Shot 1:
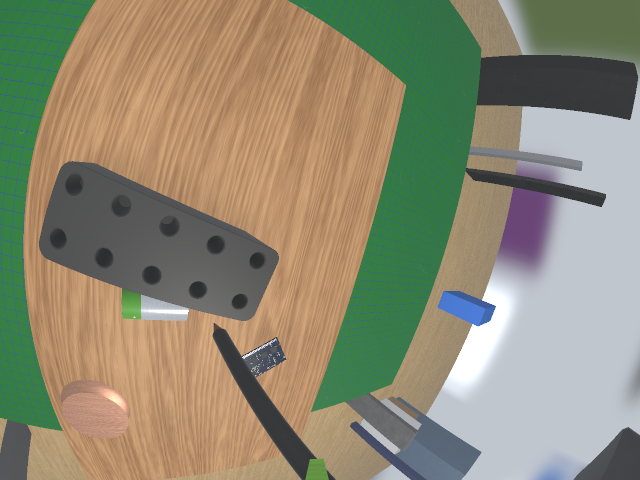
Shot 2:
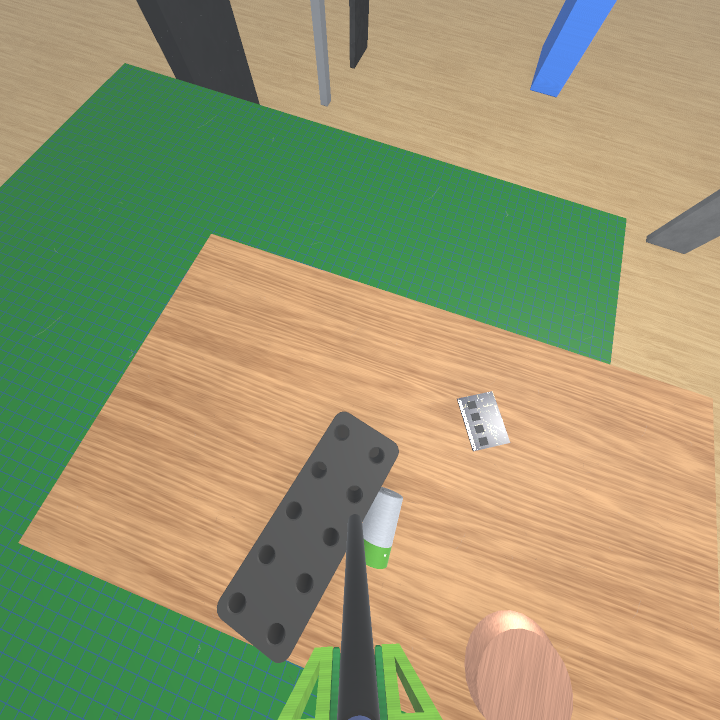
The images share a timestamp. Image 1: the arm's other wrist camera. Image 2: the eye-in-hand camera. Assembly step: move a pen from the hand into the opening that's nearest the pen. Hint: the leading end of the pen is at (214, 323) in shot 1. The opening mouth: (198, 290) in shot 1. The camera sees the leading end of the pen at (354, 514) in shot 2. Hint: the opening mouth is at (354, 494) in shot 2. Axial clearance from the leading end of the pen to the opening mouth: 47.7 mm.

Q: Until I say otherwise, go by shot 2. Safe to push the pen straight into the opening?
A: Yes. It's lined up and straight, so slide it straight in.
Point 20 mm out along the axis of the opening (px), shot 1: (203, 302)
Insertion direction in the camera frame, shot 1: [-0.58, -0.25, 0.78]
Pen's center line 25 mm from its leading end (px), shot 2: (355, 530)
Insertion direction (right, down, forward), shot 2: [-0.03, 0.26, 0.97]
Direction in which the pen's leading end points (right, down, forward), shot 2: [-0.03, 0.26, 0.97]
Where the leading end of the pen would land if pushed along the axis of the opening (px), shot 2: (354, 494)
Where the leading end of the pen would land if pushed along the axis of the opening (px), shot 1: (198, 290)
